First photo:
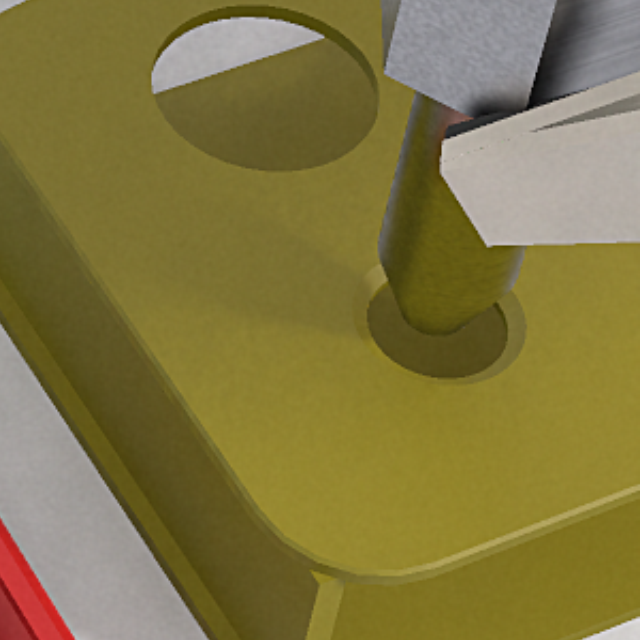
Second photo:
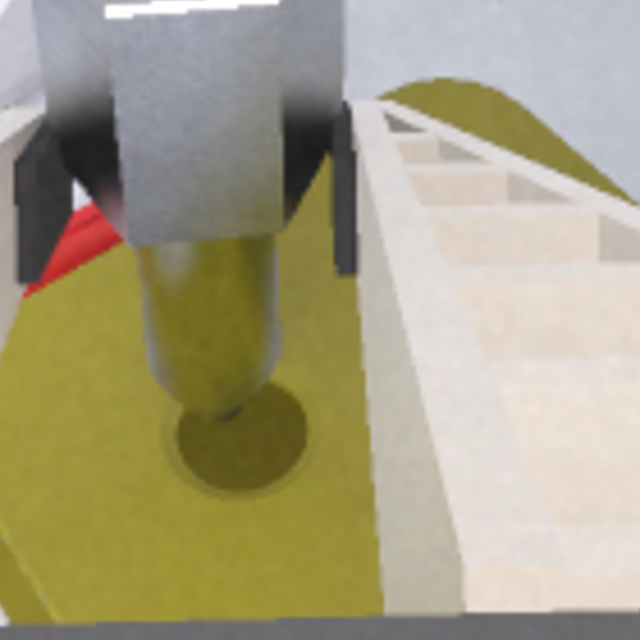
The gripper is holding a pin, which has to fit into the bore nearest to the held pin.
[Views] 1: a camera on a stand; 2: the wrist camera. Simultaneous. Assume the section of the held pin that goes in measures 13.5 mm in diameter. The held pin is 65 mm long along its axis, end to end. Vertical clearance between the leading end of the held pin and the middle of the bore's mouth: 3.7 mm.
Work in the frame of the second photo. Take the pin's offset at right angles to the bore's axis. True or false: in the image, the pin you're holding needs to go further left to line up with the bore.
False
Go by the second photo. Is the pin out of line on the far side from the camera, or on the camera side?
On the far side from the camera, 1 mm.
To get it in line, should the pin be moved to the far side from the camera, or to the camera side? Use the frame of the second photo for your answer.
To the camera side, 1 mm.
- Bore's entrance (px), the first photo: (439, 317)
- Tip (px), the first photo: (433, 310)
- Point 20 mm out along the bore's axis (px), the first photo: (476, 179)
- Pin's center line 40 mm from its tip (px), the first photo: (513, 17)
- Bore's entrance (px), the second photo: (242, 425)
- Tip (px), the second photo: (216, 395)
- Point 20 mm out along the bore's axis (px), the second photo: (234, 301)
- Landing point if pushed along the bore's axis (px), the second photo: (218, 417)
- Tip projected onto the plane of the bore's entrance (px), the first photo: (427, 335)
